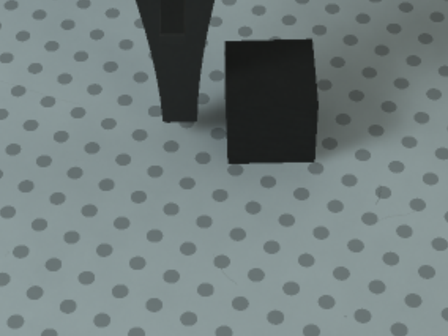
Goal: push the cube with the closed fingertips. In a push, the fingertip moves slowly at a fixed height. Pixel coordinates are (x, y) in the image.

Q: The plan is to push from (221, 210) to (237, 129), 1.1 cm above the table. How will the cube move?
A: It slides, and turns clockwise by about 15° (seen from above).
